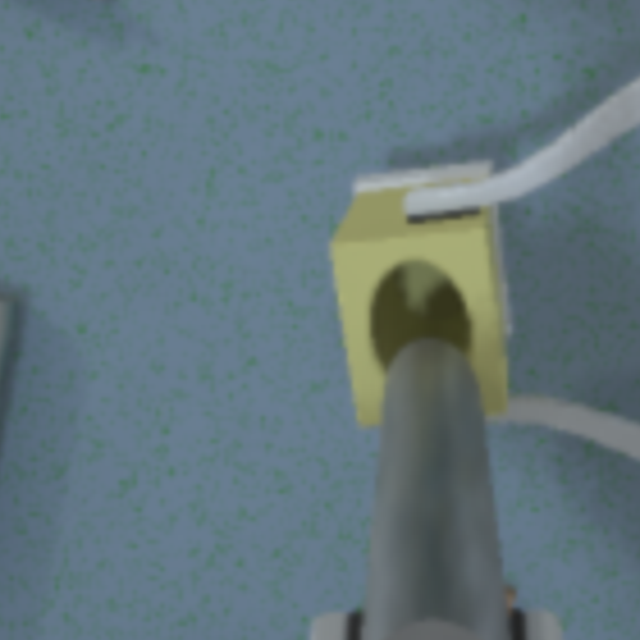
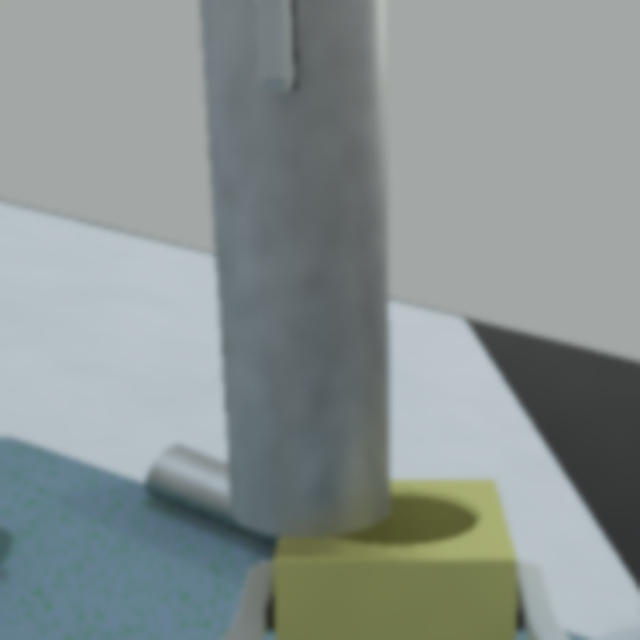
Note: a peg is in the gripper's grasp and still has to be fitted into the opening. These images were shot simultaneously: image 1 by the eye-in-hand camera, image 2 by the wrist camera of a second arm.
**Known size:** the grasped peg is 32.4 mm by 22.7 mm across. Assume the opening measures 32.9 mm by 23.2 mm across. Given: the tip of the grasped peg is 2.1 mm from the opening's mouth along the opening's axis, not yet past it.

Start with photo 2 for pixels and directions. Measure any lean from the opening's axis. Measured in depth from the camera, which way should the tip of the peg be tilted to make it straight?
Toward the camera
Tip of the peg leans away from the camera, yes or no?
Yes
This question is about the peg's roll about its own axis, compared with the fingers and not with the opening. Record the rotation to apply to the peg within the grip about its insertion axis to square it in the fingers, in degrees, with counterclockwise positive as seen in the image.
-5°
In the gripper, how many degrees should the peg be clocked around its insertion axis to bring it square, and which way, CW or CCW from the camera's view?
5° CW
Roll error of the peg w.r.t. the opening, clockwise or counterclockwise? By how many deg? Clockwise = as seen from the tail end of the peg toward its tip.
2° clockwise
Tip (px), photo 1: [432, 404]
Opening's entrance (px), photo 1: [420, 331]
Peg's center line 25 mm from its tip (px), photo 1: [433, 454]
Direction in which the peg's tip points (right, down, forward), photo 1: [0.01, -0.26, 0.97]
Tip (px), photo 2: [311, 506]
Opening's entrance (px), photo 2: [395, 514]
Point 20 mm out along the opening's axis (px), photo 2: [395, 421]
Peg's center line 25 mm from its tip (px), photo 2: [307, 391]
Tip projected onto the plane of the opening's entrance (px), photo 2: [311, 516]
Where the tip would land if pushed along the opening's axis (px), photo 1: [433, 400]
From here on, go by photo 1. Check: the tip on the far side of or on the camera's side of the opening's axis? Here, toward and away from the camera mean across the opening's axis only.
Far side
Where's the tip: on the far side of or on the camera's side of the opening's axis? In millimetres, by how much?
16.3 mm to the far side
